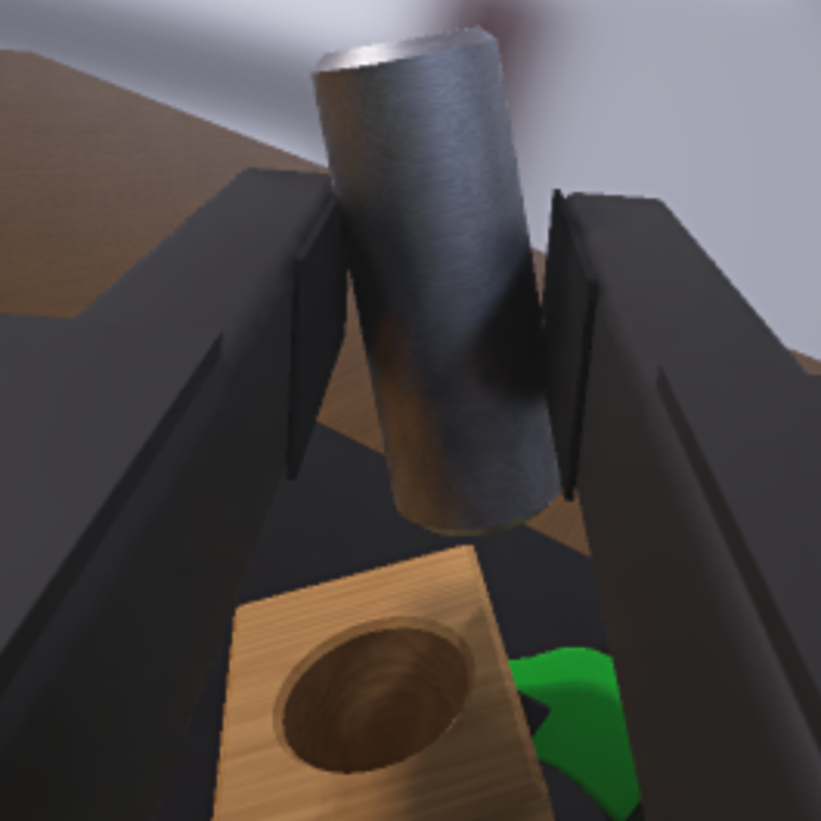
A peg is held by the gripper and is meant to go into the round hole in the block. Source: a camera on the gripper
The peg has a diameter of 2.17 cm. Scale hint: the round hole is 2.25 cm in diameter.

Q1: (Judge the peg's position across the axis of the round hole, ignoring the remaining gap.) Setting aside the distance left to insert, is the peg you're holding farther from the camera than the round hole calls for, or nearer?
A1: Farther
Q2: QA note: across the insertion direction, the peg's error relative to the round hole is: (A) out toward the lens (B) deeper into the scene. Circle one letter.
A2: B
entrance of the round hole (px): x=374, y=687
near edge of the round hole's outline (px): x=383, y=760
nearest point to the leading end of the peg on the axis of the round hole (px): x=344, y=572
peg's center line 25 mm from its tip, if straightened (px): x=443, y=311
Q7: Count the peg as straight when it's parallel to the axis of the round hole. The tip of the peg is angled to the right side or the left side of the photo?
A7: It is angled to the left side.
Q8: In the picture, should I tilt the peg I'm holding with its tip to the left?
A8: No
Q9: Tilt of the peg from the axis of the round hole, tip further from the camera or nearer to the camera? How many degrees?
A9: 3.7° nearer
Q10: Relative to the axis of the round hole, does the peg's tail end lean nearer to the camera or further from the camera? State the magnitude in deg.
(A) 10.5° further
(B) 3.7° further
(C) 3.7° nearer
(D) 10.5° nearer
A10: B
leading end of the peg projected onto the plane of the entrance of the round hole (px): x=506, y=604
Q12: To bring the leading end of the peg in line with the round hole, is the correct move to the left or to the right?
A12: left
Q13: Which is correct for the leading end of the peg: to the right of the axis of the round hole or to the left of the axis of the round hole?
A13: right
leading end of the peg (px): x=483, y=496
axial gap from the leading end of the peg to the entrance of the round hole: 15.8 mm
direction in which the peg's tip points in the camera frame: [0.17, 0.97, 0.16]
